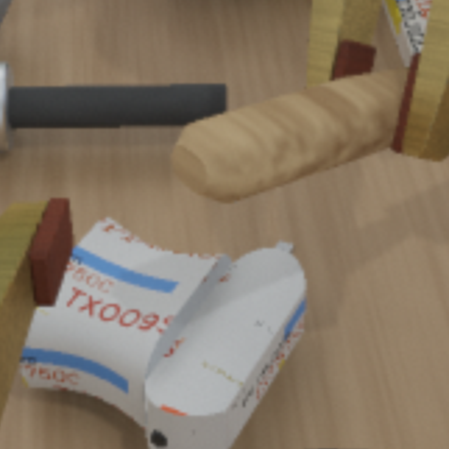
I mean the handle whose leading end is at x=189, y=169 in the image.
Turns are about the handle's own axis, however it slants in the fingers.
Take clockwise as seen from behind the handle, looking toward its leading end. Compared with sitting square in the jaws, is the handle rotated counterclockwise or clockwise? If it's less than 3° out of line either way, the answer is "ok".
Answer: Counterclockwise
